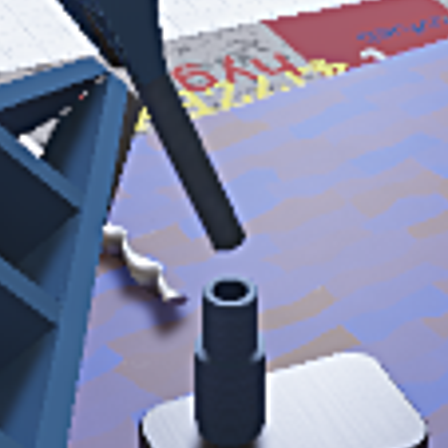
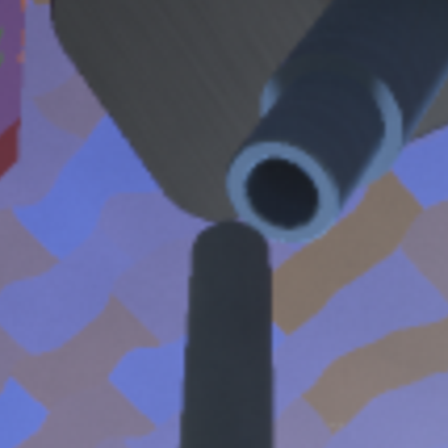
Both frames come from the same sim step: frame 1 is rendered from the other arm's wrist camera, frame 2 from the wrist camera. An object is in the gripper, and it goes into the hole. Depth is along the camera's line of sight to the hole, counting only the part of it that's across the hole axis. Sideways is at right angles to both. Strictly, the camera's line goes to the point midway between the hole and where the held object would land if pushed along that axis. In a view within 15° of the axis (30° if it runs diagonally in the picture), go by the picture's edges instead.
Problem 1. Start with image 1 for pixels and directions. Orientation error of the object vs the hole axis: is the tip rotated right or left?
Right
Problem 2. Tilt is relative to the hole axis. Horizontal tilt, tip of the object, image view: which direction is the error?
Right
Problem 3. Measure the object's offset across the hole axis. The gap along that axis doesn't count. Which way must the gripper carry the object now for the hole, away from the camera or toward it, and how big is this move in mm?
Away from the camera, 1 mm.
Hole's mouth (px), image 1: [230, 290]
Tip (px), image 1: [229, 241]
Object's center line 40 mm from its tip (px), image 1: [154, 86]
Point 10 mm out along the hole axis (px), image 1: [230, 253]
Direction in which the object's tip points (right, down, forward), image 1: [0.29, 0.77, 0.56]
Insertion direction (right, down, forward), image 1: [-0.08, 0.82, 0.56]
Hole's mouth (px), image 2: [280, 193]
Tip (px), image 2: [230, 255]
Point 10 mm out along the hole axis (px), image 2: [245, 244]
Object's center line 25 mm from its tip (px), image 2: [227, 406]
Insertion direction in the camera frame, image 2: [0.36, -0.59, 0.73]
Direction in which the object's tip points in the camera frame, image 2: [-0.01, -0.57, 0.82]
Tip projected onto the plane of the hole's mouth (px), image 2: [281, 185]
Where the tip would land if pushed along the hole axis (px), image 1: [229, 292]
